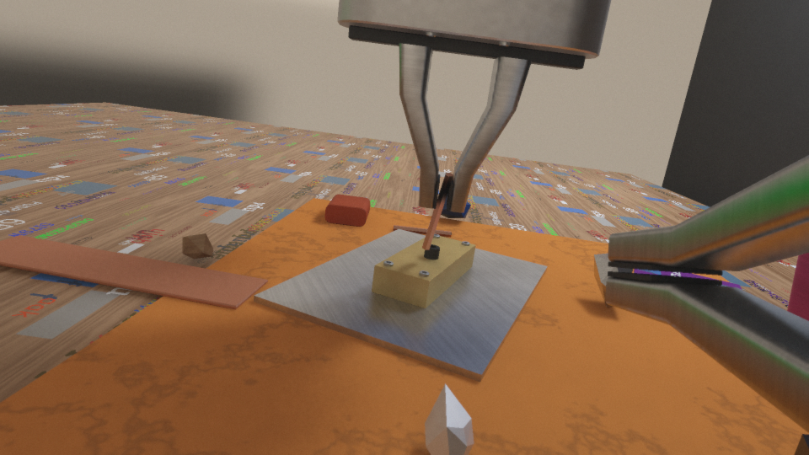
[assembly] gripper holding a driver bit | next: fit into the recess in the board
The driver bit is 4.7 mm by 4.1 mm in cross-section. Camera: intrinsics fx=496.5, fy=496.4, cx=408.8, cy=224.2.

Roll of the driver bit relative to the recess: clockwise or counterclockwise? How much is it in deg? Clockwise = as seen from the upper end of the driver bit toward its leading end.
Hard to tell from this view: probably between 13° counterclockwise and 68° counterclockwise. I'd look again from closer, or from another side.
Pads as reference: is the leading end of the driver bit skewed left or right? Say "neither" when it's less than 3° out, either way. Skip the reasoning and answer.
left
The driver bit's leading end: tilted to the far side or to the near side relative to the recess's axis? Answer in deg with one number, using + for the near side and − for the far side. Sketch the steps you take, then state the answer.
If it were straight, the driver bit would be seen about 72° from end-on
It's seen about 55° from end-on
Its upper end leans 72 - 55 = 17° to the near side, so its leading end points to the far side
Answer: -17
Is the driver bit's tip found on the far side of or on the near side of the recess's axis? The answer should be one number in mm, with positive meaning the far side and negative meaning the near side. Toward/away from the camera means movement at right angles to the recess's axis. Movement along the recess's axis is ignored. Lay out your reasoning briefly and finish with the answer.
Leading end at (425, 248), recess at (432, 246)
Gap along the axis ≈ 1.9 mm
Pushed straight in, it lands at (425, 251)
Its miss has a component of 5.7 px to the near side
Scale that way ≈ 0.53 px/mm
Offset = 5.7 / 0.53 = 10.8 mm
Answer: -10.8
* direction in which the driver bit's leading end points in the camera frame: [-0.24, 0.81, 0.54]
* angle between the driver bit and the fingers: 19°
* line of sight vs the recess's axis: 73°
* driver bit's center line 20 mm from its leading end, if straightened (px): (430, 213)
